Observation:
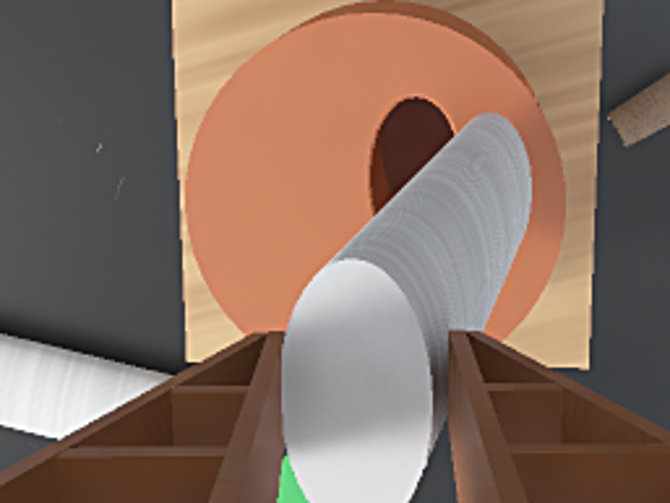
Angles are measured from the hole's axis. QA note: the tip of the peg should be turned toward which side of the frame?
Left
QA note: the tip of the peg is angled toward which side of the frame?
Right
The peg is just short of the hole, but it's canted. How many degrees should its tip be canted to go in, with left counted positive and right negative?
+8.2°
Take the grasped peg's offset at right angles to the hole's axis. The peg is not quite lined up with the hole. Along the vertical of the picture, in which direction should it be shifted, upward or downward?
Upward
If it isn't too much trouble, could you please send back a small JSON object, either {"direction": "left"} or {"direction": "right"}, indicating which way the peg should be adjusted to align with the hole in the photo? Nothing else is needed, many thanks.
{"direction": "left"}
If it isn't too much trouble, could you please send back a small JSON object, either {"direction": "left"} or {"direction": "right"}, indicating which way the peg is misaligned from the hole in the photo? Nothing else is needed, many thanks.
{"direction": "right"}
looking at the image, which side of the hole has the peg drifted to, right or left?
right
